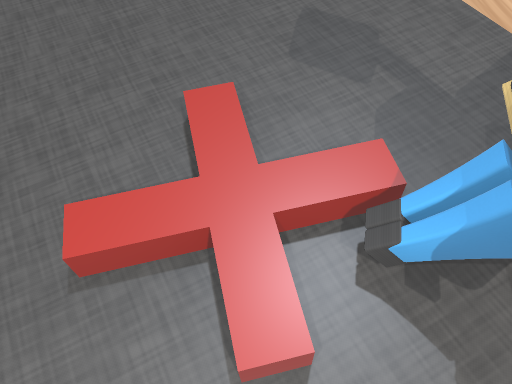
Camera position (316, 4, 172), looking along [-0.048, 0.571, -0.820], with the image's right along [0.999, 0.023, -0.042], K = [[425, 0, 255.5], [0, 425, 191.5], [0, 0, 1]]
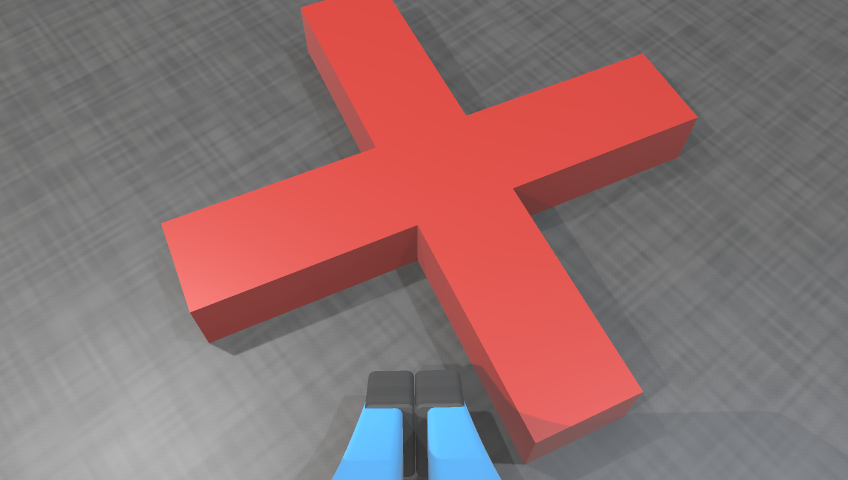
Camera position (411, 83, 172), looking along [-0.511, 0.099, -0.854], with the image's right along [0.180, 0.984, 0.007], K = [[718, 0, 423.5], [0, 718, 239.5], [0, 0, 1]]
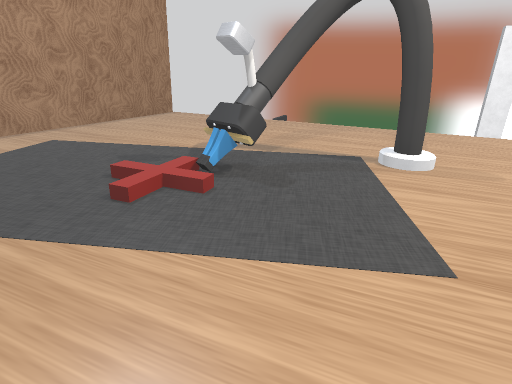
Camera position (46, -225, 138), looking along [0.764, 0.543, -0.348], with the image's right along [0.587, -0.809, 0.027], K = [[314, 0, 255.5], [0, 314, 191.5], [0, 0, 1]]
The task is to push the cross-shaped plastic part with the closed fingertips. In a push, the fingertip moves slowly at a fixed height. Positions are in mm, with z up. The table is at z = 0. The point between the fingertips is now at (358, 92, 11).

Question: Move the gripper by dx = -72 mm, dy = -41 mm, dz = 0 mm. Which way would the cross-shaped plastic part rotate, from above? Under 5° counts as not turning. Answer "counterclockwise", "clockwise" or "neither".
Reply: clockwise
